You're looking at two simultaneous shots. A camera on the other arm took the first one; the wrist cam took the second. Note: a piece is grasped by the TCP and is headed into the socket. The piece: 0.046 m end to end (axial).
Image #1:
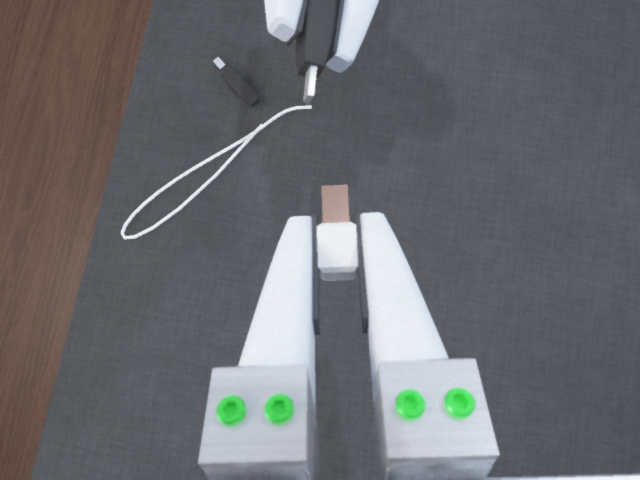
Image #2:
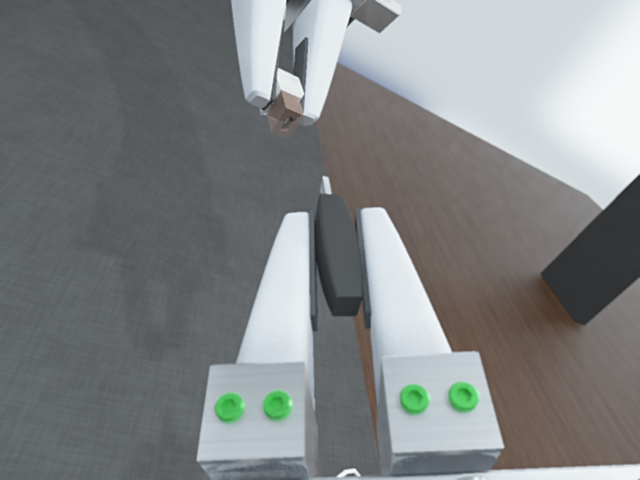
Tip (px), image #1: [308, 99]
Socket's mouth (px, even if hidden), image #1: [334, 192]
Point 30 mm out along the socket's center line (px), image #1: [330, 98]
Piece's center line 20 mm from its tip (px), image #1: [313, 41]
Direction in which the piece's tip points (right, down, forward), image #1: [-0.08, 0.96, -0.26]
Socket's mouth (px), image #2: [287, 124]
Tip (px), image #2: [324, 183]
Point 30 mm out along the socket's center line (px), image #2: [303, 183]
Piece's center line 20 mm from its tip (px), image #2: [332, 229]
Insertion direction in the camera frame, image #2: [-0.20, -0.74, 0.64]
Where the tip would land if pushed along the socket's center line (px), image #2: [306, 126]
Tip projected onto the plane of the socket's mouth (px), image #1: [311, 191]

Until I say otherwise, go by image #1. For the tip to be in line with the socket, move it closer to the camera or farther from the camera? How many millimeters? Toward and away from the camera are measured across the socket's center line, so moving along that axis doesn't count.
1.7 mm farther

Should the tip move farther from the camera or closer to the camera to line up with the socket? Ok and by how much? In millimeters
1.7 mm farther

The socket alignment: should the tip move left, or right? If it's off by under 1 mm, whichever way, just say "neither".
Right

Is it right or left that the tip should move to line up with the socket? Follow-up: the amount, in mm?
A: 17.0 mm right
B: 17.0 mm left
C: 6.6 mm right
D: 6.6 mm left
C

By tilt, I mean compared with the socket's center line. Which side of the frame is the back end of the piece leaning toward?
Right

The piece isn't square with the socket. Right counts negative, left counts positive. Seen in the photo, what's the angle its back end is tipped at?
-6.5°

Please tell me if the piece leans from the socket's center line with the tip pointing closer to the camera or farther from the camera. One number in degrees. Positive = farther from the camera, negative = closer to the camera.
0.4

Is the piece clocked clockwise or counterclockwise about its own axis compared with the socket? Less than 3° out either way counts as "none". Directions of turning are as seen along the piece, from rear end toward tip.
Counterclockwise

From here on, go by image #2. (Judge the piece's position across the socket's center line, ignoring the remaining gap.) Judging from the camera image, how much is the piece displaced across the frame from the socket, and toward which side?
6.0 mm toward the right

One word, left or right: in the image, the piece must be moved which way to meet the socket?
left

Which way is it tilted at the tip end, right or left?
right
